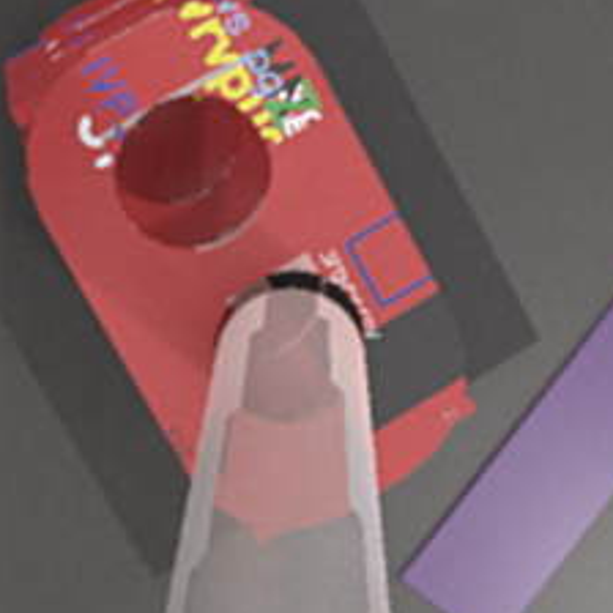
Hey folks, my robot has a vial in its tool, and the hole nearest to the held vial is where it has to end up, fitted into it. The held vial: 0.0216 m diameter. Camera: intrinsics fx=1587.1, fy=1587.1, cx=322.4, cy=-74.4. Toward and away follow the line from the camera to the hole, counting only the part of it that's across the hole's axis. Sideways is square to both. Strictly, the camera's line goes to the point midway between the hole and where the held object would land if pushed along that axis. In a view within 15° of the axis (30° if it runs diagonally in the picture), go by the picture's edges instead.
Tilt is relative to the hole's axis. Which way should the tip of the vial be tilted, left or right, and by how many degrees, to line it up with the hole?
Left, 10 degrees
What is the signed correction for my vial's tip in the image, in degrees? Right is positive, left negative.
-10°
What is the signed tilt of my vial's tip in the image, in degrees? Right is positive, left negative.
10°
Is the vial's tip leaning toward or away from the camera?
It's leaning away from the camera.
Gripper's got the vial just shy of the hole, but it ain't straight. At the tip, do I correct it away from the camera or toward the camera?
Toward
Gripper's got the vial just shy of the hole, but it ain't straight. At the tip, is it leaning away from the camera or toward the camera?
Away
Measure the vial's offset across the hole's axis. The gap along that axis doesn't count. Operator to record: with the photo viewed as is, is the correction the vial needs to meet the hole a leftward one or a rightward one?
Rightward
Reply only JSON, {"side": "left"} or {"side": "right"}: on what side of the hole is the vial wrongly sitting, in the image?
{"side": "left"}
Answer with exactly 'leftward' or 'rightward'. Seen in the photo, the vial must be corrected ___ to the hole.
rightward
